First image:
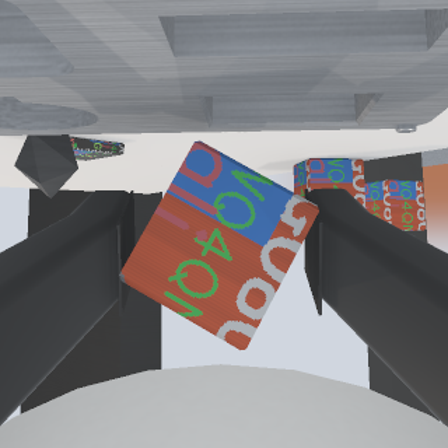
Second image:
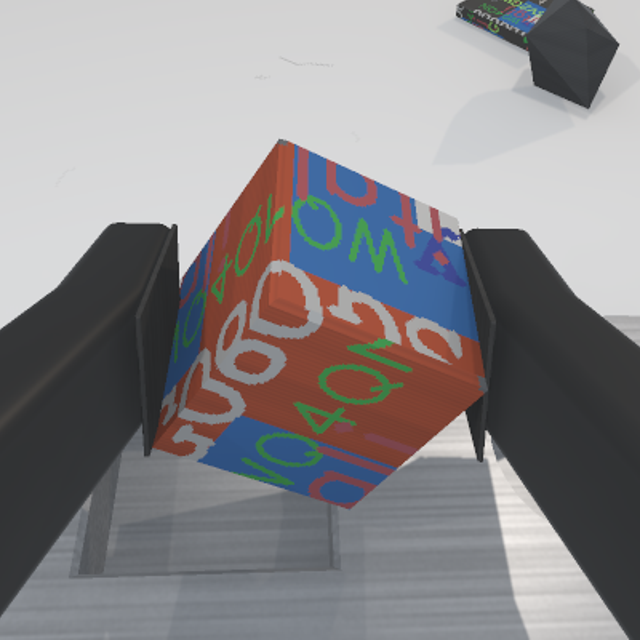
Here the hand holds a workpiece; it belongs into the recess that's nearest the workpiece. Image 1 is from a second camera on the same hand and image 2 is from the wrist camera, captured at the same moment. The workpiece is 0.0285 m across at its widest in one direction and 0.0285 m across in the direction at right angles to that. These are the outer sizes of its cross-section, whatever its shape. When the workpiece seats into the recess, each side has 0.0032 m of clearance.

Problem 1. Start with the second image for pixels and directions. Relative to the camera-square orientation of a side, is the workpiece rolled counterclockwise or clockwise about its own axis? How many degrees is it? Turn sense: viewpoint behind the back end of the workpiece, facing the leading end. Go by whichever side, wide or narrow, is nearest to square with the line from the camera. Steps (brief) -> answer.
Across its leading end, its midline runs from [171, 359] to [339, 418]
Square to the camera, that would run from [189, 325] to [329, 456]
So it's rolled about 30° counterclockwise
=> Counterclockwise, 30°
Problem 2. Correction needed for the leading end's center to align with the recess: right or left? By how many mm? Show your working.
Leading end at [258, 390], recess at [213, 451]
Gap along the axis ≈ 14.4 mm
Pushed straight in, it lands at [261, 446]
Its miss has a component of 48.6 px right
Scale that way ≈ 6.64 px/mm
Offset = 48.6 / 6.64 = 7.3 mm
=> Left, 7.3 mm
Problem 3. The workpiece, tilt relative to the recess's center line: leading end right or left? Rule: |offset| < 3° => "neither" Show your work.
Leading end at [258, 390]
30 mm back along its center line: [372, 261]
If it were straight, that would be at [249, 241]
The difference has a component of 121.7 px right
At about 8.23 px/mm, that's 121.7 / 8.23 = 14.8 mm
Its back end leans asin(14.8 / 30) = 30° that way, so its leading end points left
=> Left
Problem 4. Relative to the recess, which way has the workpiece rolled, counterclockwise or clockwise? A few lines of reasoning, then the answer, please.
Across its leading end, its midline runs from [171, 359] to [339, 418]
Matched to the recess, that would run from [171, 363] to [339, 415]
So it's rolled about 3° clockwise
=> Clockwise
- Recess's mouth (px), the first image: [286, 112]
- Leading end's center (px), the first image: [255, 178]
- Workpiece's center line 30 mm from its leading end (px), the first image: [188, 301]
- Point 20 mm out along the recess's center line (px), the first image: [289, 203]
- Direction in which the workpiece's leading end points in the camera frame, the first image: [0.49, -0.86, 0.15]
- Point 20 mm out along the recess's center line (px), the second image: [203, 371]
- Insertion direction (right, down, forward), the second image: [-0.01, 0.76, 0.65]
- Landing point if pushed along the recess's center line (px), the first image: [254, 113]
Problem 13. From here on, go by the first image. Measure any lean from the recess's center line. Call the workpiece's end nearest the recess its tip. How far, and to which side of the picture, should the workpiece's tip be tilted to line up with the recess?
30° to the left
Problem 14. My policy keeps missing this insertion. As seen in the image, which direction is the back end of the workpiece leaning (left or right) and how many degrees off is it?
Left, 30 degrees
